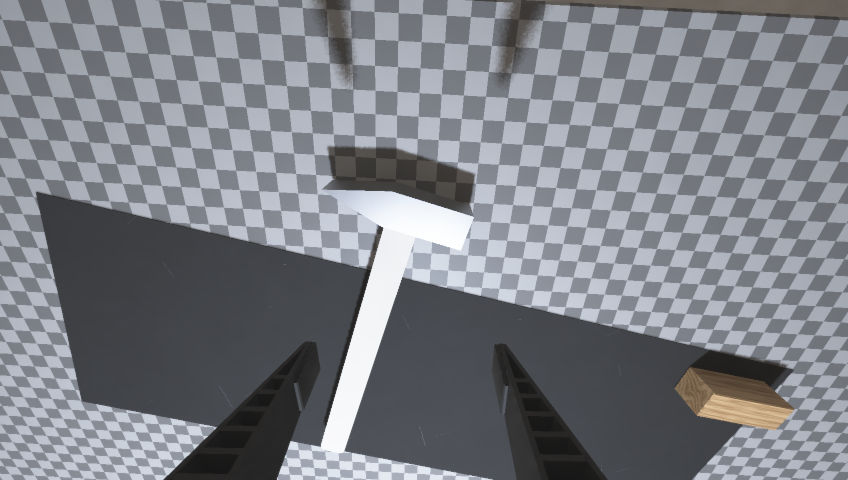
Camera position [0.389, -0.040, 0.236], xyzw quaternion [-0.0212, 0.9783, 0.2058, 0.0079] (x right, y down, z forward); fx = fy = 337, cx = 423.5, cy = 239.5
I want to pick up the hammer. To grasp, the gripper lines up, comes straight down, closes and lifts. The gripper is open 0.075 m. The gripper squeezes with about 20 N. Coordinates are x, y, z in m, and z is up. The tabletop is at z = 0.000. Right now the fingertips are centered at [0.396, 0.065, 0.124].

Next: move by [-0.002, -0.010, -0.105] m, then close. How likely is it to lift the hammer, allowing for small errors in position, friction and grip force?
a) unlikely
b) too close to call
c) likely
b
